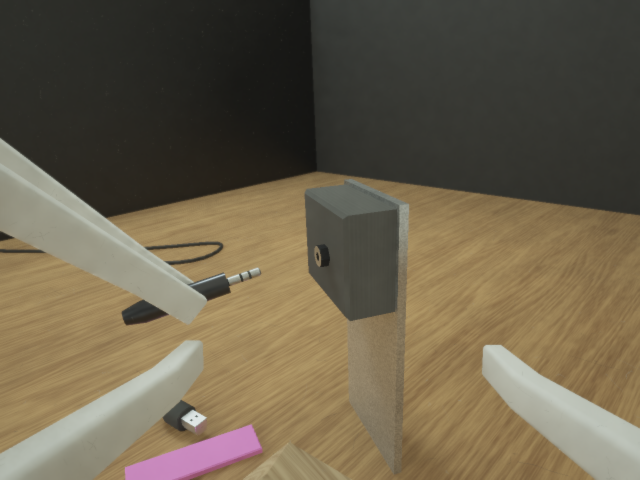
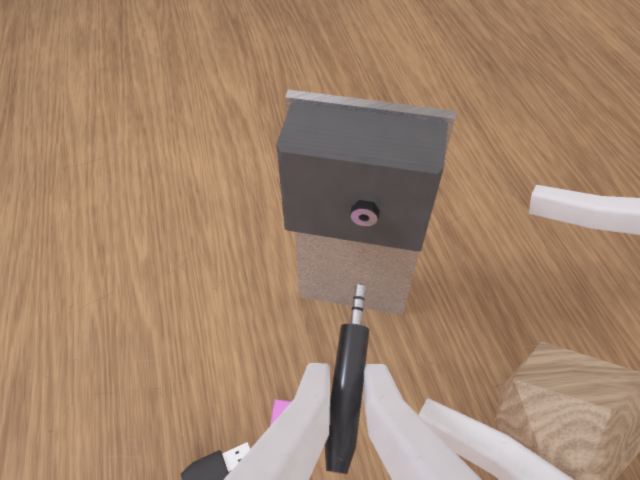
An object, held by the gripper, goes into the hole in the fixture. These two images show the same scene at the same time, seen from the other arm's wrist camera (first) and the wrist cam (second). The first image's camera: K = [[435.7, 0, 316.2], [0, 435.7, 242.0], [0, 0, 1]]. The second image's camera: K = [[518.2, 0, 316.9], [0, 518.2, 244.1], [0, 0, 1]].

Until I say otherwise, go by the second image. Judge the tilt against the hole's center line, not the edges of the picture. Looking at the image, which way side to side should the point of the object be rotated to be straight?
Right
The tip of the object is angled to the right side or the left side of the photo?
It is angled to the left side.
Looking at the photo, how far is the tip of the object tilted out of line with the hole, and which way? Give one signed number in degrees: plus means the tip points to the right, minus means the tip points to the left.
-2.9°
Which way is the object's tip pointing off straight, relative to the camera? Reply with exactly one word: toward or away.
toward
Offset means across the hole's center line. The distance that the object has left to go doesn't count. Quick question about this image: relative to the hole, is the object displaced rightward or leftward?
It's displaced rightward.
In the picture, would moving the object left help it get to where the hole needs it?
Yes
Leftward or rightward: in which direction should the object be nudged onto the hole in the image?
Leftward
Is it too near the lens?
No
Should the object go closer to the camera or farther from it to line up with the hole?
Closer
